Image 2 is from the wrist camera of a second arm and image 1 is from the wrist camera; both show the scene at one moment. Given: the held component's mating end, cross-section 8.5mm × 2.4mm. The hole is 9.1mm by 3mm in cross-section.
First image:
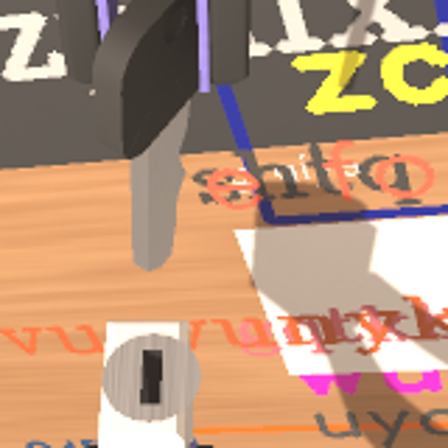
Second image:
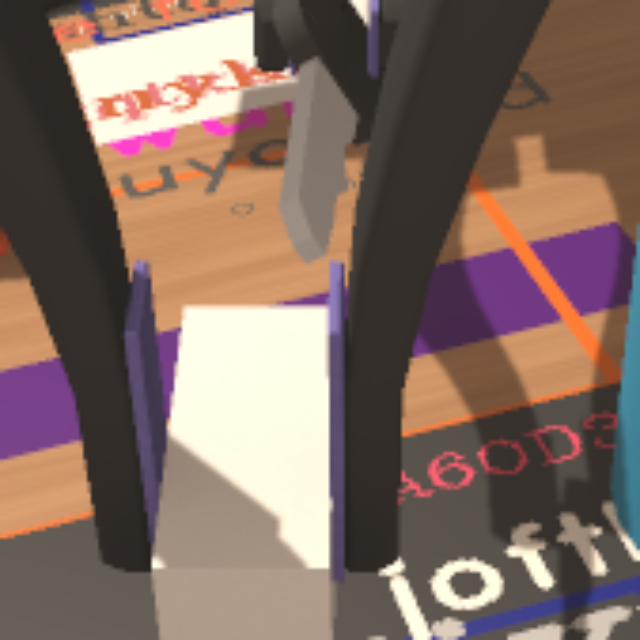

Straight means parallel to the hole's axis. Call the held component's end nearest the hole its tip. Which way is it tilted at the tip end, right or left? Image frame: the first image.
left
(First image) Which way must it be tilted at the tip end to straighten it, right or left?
right
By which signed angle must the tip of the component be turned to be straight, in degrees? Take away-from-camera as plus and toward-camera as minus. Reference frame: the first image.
-2.9°
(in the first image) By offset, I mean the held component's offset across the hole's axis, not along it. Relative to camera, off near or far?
Far
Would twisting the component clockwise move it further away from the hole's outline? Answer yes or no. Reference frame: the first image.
Yes
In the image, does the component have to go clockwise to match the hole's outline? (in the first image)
No.
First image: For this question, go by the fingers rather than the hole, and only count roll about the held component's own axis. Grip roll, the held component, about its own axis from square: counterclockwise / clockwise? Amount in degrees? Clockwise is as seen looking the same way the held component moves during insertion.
31.9 deg clockwise
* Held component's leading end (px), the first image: [159, 255]
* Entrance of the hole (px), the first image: [151, 376]
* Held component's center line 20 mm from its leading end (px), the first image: [160, 166]
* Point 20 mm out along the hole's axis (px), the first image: [143, 304]
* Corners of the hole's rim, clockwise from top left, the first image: [143, 349], [163, 349], [160, 405], [139, 405]
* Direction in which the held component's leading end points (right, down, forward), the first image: [-0.07, 0.60, 0.80]
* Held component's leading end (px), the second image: [309, 250]
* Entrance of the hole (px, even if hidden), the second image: [276, 393]
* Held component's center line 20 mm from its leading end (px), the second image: [322, 142]
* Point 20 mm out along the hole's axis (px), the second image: [283, 265]
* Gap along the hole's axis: 27.1 mm
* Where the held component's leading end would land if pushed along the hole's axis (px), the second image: [303, 419]
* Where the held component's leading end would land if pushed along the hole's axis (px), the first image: [167, 358]
